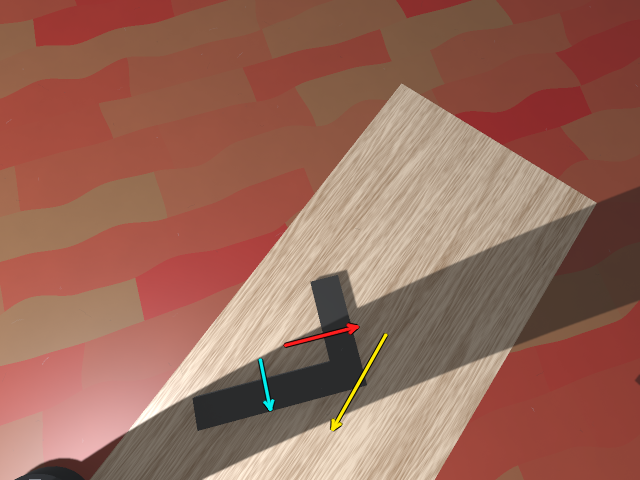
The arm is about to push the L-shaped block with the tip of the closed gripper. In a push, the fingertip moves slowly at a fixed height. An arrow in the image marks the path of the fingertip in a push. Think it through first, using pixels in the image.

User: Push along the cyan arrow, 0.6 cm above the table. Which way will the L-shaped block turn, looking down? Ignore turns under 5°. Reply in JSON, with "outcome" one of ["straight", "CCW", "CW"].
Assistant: Center of mass: (298, 365)
Path: (260, 359) to (270, 409)
Looking along the push, its line passes 3.3 cm right of the center of mass.
Pushing on the right turns it counterclockwise.
Answer: {"outcome": "CCW"}
